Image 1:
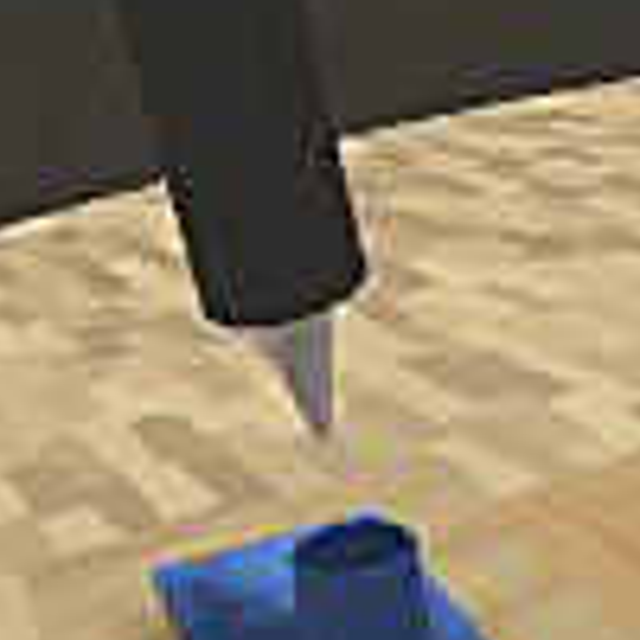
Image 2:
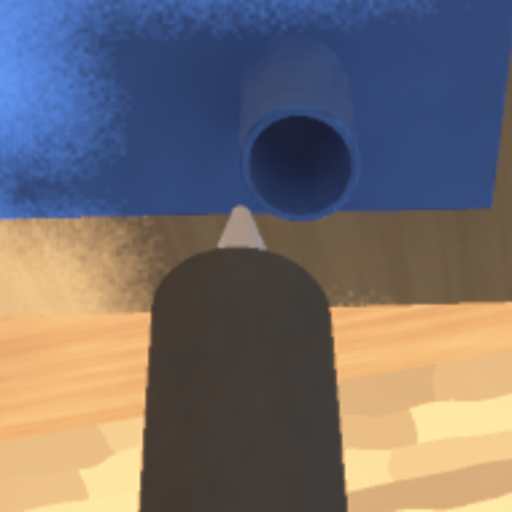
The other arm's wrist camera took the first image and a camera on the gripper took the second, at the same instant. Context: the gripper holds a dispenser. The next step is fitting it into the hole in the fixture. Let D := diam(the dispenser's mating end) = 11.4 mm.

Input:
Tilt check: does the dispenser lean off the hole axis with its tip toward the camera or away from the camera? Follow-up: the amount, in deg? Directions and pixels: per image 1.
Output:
Away, 1 deg
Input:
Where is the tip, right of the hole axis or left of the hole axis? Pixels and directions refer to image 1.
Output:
Left
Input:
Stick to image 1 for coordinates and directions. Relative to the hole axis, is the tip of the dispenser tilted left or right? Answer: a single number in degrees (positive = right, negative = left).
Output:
5
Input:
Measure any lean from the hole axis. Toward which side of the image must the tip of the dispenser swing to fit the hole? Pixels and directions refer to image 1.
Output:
Left
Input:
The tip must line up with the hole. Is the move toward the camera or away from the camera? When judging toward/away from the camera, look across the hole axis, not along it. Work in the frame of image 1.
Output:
Toward
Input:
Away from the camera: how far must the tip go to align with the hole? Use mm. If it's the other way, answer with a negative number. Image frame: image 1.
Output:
-7.7
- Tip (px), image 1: (324, 436)
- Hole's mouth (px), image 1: (353, 547)
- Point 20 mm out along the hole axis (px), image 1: (330, 399)
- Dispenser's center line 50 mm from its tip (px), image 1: (223, 53)
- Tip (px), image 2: (241, 214)
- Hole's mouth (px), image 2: (300, 167)
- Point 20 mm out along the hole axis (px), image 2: (306, 250)
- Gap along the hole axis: 12.3 mm
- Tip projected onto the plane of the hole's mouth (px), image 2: (241, 165)
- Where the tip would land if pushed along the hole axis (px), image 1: (337, 522)
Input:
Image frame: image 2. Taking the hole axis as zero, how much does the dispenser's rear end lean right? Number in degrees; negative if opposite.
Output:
0
